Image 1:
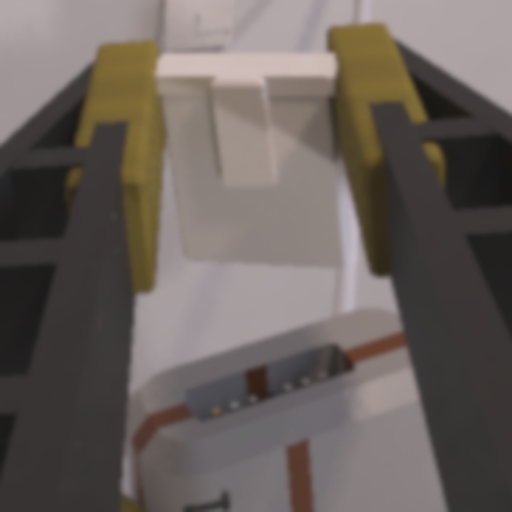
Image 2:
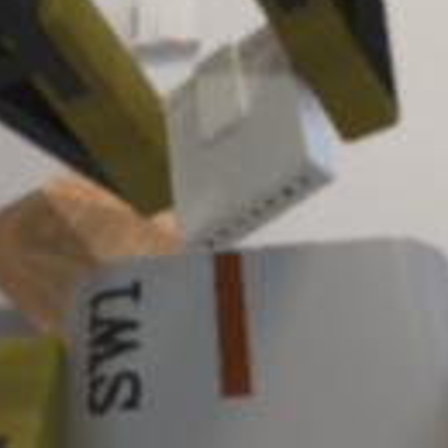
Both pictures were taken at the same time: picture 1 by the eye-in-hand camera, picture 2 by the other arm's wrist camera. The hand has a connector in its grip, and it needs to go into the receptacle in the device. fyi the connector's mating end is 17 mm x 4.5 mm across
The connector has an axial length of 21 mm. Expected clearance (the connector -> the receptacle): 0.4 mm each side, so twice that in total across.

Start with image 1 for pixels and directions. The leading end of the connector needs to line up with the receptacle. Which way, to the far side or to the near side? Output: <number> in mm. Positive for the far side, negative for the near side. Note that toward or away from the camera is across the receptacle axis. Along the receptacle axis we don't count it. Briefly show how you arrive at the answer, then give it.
Image 1: leading end at (268, 253), receptacle at (269, 380)
Image 2: leading end at (255, 213), receptacle at (235, 283)
Let g be the gap along the axis, d the offset away from image 1's camera, and s the offset to the right in image 1
s ≈ 0.9 mm
In image 1 it looks 11.9 mm out along the axis: 0.8 g + 0.6 d = 11.9
In image 2 it looks 6.6 mm out along the axis: 0.76 g - 0.6 d + 0.25 s = 6.6
Solving: g = 11.7 mm, d = 4.2 mm
Final answer: -4.2
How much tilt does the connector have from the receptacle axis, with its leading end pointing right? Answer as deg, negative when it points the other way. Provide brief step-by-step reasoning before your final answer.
Leading end at (268, 253)
20 mm back along its center line: (245, 76)
If it were straight, that would be at (253, 73)
The difference has a component of 7.7 px left
At about 10.1 px/mm, that's 7.7 / 10.1 = 0.8 mm
Its tail end leans asin(0.8 / 20) = 2° that way, so its leading end points right
Final answer: 2
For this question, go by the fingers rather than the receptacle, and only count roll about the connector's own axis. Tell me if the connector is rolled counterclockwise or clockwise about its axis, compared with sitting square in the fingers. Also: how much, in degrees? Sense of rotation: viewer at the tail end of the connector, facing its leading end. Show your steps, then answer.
Across its leading end, its midline runs from (189, 249) to (350, 258)
Square in the fingers, that would run from (186, 262) to (350, 245)
So it's rolled about 15° clockwise
Final answer: clockwise, 15 degrees
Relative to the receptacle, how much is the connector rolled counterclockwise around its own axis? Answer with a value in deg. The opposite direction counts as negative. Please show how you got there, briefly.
Across its leading end, its midline runs from (189, 249) to (350, 258)
Matched to the receptacle, that would run from (191, 279) to (341, 228)
So it's rolled about 37° clockwise
Final answer: -37
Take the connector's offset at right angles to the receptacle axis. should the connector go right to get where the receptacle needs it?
no
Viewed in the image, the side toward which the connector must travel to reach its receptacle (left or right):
Left
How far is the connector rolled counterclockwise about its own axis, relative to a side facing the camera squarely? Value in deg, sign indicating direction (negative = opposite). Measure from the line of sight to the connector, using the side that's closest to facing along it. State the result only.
-16
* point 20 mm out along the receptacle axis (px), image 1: (254, 202)
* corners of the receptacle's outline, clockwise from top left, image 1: (179, 391), (335, 340), (359, 369), (198, 423)
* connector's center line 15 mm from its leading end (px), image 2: (239, 108)
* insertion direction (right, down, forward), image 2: [0.00, 0.66, -0.75]
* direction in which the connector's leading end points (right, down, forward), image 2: [0.05, 0.66, -0.75]
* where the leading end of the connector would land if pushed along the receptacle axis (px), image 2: (264, 307)
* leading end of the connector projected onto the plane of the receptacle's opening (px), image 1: (276, 353)
